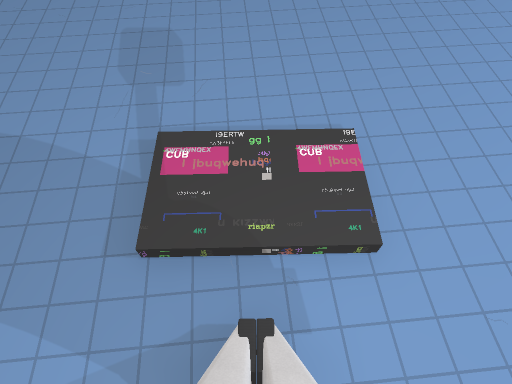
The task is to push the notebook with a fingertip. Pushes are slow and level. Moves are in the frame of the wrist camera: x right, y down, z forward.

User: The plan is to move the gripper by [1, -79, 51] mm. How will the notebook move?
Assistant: It slides along with almost no turn.

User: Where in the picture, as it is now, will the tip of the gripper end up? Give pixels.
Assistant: [257, 169]

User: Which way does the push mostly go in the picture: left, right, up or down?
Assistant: up

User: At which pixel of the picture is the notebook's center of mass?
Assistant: [257, 186]

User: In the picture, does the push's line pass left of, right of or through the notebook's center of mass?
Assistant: Through it

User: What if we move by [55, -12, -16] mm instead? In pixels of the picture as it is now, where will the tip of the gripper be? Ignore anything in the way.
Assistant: [387, 319]

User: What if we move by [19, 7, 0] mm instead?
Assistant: [296, 345]
